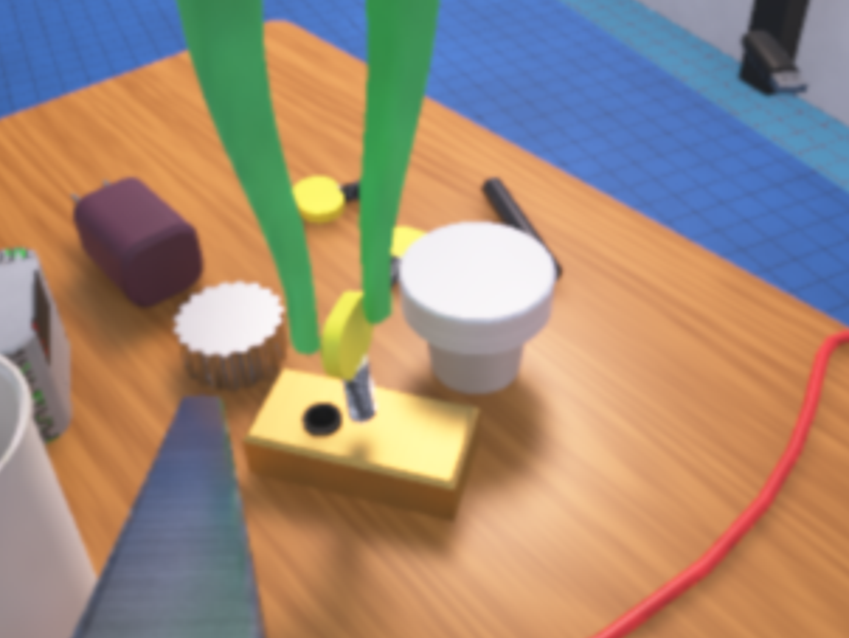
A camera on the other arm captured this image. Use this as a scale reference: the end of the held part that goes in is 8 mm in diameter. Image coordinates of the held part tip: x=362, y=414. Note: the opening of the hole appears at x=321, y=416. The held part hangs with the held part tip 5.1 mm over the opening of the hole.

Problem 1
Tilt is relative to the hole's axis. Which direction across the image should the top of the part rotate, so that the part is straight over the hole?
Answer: Right
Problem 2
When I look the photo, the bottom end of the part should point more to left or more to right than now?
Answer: left
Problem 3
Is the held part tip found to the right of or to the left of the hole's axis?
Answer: Right
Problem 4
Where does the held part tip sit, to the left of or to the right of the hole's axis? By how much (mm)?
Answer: 11 mm right
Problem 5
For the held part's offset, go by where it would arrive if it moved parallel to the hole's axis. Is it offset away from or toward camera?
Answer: Toward
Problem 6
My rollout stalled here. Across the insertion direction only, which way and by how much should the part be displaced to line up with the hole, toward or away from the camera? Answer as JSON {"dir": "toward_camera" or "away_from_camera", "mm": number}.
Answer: {"dir": "away_from_camera", "mm": 6}
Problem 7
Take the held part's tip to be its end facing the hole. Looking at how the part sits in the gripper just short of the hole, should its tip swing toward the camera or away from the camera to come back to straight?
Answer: Its tip should swing 6° away from the camera.
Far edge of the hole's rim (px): x=320, y=405
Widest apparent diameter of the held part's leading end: 29 px
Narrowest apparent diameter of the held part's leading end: 19 px
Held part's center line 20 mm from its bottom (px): x=352, y=356
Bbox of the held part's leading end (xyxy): [348, 404, 377, 424]
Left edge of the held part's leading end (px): x=348, y=416
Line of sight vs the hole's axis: 42°
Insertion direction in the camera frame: [0.06, 0.78, 0.62]
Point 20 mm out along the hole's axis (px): x=314, y=365
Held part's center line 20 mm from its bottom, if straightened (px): x=357, y=361
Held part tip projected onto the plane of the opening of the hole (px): x=364, y=426
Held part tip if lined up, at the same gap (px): x=320, y=404
